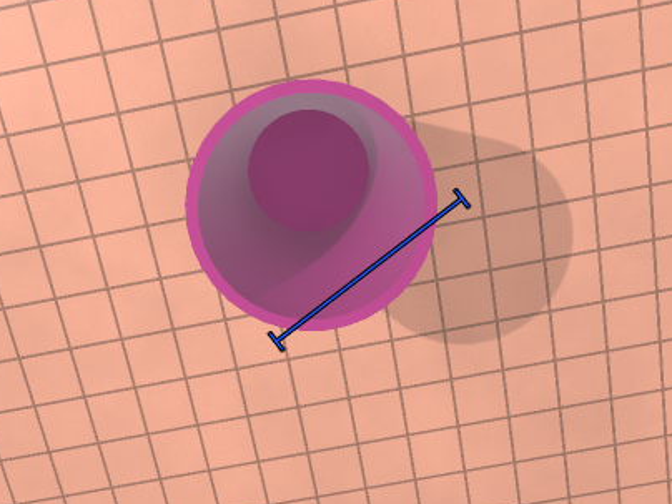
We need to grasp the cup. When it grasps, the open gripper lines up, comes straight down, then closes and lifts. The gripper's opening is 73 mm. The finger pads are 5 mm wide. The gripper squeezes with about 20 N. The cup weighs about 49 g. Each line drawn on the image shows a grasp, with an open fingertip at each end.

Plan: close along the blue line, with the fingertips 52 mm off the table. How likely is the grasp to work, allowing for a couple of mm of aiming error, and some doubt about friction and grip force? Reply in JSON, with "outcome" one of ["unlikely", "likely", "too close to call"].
{"outcome": "unlikely"}
